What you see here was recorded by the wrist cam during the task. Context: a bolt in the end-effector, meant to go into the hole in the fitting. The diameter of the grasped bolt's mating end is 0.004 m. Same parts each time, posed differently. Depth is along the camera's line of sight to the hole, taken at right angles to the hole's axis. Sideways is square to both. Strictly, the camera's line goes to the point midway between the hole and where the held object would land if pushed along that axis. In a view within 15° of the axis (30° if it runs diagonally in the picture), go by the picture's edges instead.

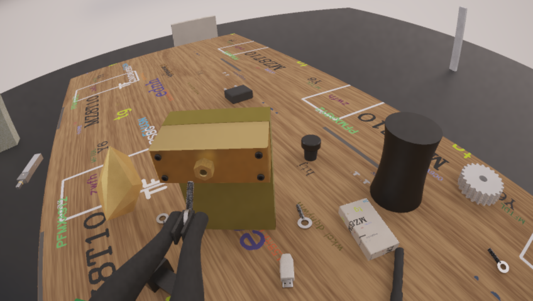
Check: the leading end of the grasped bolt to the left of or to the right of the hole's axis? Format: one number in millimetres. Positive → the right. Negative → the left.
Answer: -5.1

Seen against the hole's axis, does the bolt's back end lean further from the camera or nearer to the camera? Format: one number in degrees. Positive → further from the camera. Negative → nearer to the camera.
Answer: +18
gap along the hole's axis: 9.6 mm

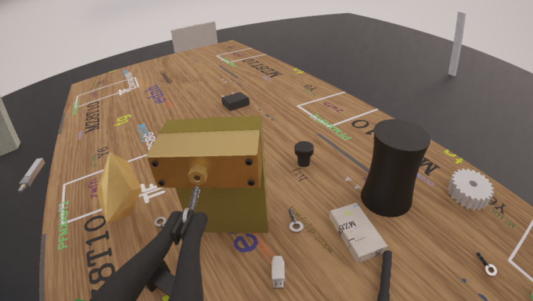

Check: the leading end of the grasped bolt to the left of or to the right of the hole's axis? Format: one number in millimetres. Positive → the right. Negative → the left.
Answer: +2.1

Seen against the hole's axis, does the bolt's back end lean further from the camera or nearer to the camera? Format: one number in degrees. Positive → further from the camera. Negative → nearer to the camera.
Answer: +3
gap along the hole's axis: 14.0 mm

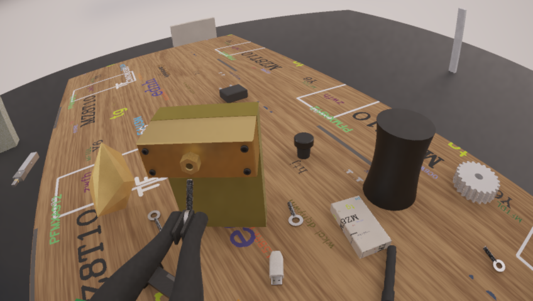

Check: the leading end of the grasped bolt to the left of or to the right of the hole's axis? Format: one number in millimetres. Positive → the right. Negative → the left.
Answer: +3.2

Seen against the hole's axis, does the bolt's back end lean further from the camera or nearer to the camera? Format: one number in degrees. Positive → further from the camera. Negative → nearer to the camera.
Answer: +29
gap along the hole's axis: 12.3 mm

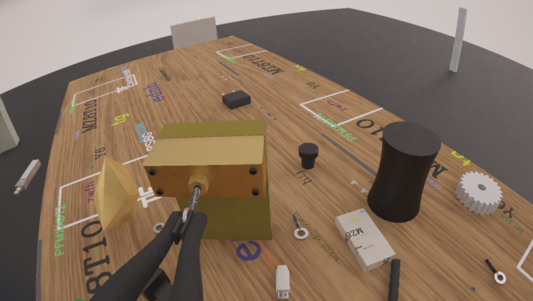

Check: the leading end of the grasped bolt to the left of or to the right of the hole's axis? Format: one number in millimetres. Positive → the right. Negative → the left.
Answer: 0.0

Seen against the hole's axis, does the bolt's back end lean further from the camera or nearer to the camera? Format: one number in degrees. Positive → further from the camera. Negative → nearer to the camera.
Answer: 0
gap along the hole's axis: 0.9 mm

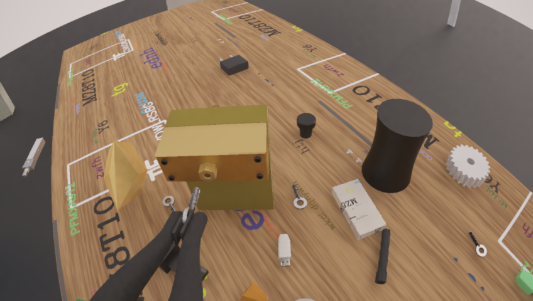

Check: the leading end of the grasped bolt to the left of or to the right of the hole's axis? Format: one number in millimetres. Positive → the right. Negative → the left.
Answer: -4.6

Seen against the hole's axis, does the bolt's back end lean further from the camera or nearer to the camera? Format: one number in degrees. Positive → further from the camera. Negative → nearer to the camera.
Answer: -9
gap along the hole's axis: 18.0 mm

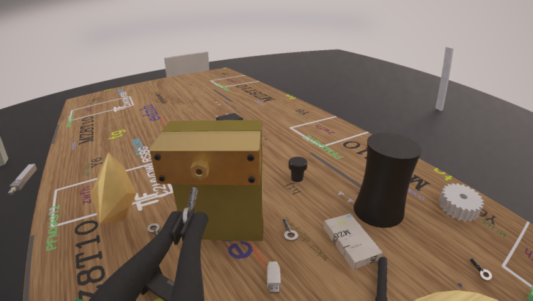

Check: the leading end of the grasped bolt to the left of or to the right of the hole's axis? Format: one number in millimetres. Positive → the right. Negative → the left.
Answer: +1.1

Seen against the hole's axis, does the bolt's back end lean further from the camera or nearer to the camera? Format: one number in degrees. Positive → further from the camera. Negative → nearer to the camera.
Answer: +6
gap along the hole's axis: 18.8 mm

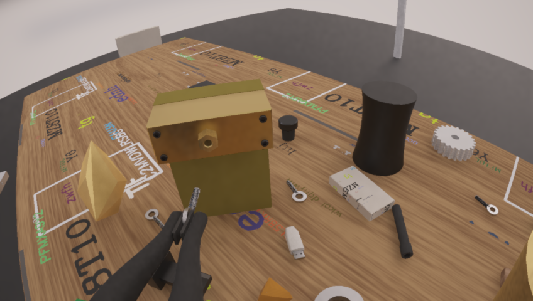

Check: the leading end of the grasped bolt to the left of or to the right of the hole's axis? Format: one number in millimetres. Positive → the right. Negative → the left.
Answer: -6.2

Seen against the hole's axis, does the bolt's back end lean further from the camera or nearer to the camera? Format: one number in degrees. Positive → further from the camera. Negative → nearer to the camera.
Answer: +3
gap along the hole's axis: 11.4 mm
